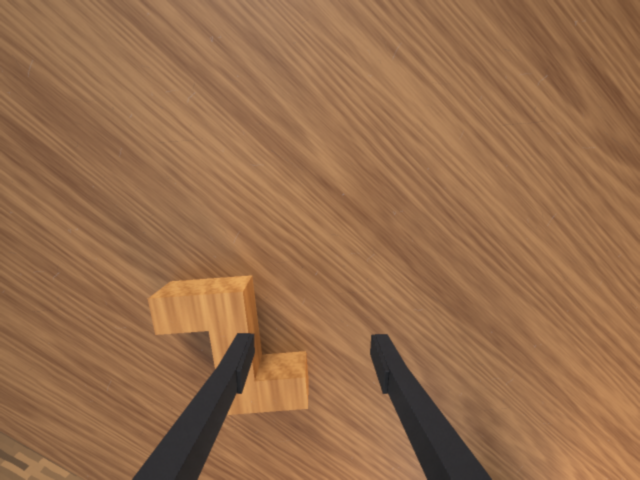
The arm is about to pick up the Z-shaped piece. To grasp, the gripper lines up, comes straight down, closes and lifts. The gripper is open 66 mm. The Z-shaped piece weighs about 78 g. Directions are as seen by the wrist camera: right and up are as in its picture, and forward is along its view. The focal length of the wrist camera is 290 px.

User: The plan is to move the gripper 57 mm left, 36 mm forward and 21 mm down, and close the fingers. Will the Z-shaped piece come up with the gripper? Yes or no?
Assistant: Yes
